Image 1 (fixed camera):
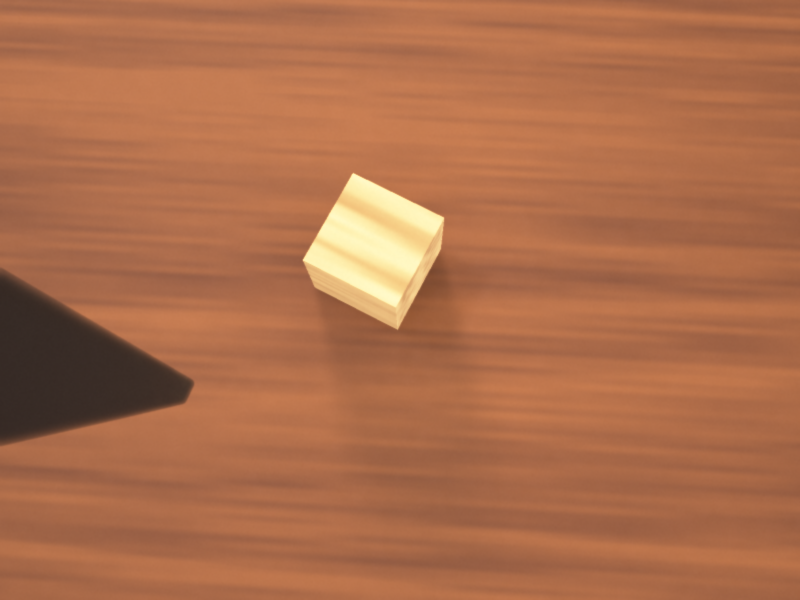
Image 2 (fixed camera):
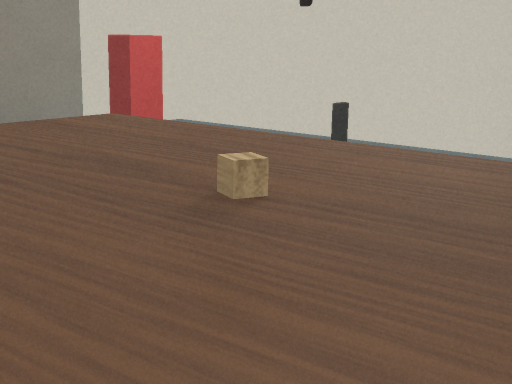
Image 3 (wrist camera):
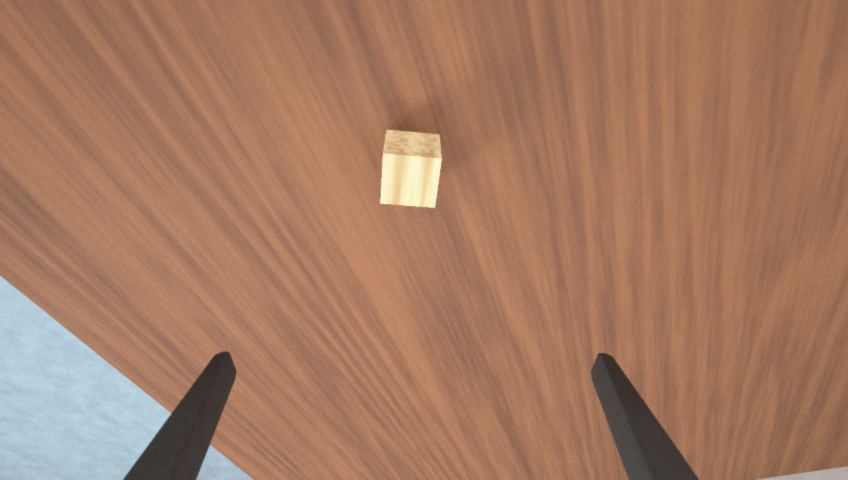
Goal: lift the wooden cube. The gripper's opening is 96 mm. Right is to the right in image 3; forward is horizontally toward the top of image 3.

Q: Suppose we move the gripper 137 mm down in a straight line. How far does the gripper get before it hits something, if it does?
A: About 122 mm
